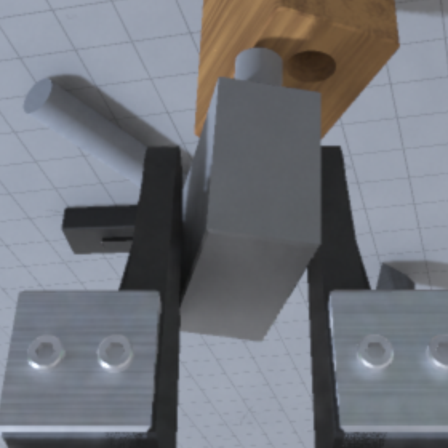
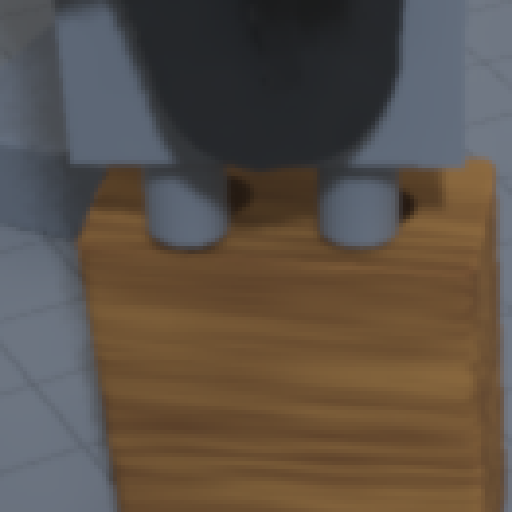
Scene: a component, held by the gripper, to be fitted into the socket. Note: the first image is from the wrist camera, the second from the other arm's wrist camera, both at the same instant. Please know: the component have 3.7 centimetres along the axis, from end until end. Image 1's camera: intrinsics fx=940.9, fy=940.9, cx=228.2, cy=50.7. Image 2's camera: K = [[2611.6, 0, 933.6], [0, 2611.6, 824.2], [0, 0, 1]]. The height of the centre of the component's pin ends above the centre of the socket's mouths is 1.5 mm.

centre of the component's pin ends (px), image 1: [248, 87]
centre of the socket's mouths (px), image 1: [290, 94]
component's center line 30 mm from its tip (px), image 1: [239, 250]
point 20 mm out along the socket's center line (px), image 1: [292, 193]
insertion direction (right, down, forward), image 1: [0.03, -0.76, 0.65]
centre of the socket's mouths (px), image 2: [292, 200]
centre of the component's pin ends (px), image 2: [274, 230]
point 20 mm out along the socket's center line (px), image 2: [275, 14]
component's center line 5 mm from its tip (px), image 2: [271, 185]
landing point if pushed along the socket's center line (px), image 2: [275, 243]
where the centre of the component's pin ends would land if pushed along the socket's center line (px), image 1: [249, 80]
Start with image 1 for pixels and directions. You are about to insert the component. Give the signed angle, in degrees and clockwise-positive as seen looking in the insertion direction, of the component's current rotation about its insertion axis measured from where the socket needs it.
-11°
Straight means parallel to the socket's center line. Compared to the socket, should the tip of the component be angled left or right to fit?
Left.
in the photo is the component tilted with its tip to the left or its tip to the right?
right
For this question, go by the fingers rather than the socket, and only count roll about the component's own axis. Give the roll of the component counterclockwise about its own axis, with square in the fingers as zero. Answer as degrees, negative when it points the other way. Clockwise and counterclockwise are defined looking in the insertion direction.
-12
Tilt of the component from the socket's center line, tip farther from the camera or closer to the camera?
closer
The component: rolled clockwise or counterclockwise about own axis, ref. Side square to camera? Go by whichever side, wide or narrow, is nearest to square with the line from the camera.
clockwise
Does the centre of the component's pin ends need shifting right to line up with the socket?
yes
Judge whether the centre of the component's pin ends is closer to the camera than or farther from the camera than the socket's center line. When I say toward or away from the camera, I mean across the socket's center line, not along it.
closer
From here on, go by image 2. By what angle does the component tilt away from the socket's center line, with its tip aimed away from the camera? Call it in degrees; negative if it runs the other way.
1
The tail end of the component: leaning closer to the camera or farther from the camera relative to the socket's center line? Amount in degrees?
closer, 1 degree
